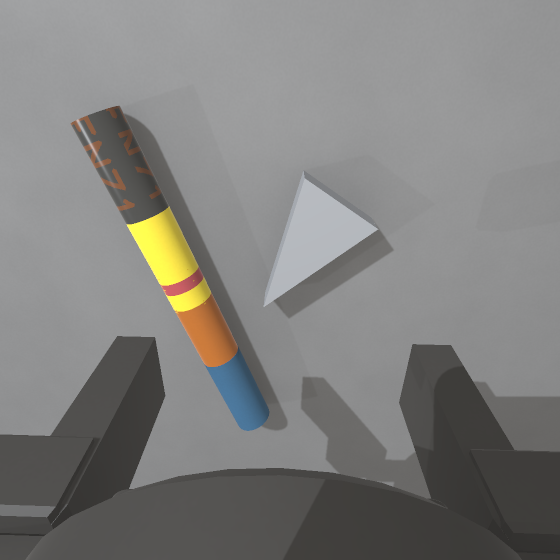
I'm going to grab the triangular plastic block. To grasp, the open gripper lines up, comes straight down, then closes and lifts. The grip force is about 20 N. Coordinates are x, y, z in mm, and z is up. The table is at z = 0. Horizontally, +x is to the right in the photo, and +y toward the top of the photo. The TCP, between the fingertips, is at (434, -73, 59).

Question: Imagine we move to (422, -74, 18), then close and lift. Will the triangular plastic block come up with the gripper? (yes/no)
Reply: no

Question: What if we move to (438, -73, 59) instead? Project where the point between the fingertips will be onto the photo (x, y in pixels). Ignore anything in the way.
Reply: (297, 366)

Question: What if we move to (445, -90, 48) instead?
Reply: (319, 383)
